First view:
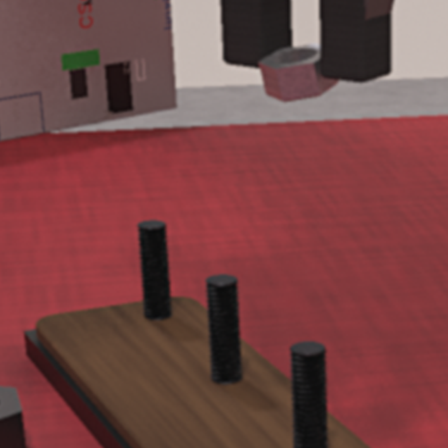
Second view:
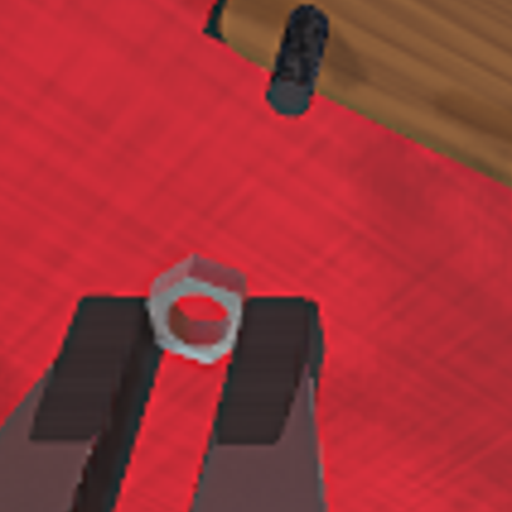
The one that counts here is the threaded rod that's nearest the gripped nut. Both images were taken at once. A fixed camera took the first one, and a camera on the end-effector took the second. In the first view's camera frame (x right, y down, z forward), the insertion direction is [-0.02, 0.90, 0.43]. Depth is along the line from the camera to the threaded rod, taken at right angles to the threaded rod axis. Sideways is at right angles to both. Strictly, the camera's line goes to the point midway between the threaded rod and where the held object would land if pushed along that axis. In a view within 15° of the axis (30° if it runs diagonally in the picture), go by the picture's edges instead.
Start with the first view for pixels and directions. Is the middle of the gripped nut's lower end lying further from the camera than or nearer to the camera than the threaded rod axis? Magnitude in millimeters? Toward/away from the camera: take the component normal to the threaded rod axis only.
Nearer, 3 mm
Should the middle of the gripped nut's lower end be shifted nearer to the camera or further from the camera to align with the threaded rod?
Further
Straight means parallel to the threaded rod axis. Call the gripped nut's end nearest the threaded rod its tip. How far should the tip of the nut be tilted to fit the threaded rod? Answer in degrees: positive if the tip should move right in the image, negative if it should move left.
-11°
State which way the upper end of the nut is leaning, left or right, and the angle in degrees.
Left, 11 degrees
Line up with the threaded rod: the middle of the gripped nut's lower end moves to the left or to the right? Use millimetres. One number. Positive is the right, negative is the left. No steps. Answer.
0
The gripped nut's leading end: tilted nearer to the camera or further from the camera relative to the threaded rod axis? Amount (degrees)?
Further, 6°
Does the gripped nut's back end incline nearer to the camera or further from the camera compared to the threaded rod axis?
Nearer
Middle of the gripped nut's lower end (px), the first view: (303, 89)
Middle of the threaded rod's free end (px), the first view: (308, 347)
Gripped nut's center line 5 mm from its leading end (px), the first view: (295, 56)
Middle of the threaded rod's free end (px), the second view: (288, 99)
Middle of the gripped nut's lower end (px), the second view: (204, 296)
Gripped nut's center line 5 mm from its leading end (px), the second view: (198, 320)
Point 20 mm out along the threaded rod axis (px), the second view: (262, 192)
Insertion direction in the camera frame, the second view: [0.01, -0.72, 0.70]
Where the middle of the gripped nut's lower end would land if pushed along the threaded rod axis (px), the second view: (268, 82)
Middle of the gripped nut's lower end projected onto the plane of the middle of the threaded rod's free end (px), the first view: (309, 354)
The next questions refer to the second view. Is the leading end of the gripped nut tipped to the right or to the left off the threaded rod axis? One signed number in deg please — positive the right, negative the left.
-1
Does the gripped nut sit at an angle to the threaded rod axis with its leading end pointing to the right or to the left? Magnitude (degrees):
Left, 1°
